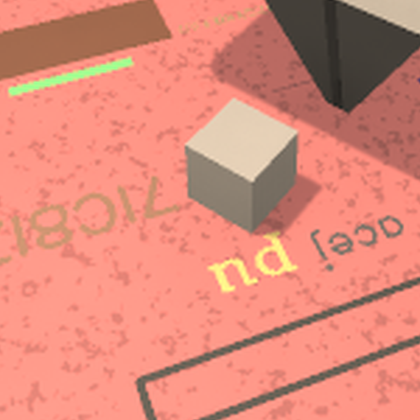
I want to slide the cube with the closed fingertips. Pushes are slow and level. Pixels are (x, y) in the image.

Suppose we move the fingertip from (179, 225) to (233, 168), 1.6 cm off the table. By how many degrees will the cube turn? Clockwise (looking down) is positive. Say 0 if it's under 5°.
0
